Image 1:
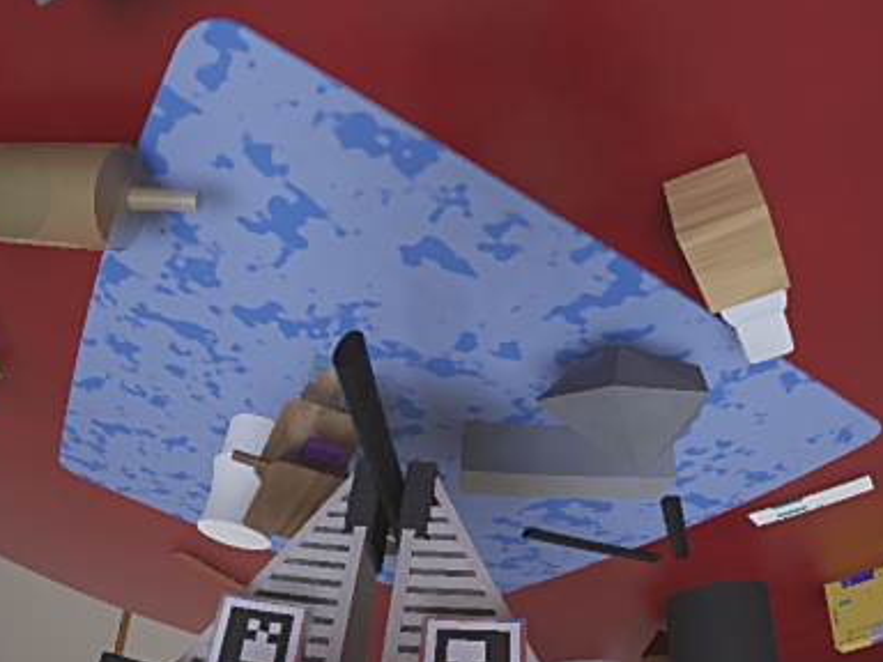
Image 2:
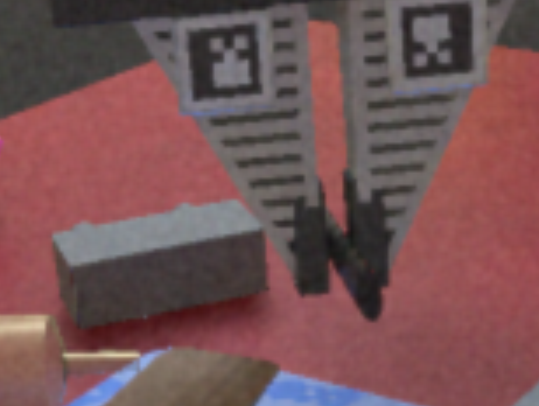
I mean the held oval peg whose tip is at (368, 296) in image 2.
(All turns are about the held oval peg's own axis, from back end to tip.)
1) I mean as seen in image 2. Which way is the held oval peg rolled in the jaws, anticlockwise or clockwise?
Anticlockwise

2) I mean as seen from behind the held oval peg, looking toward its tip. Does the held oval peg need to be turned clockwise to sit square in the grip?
No

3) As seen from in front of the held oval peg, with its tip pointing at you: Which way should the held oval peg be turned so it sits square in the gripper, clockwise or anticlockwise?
Clockwise
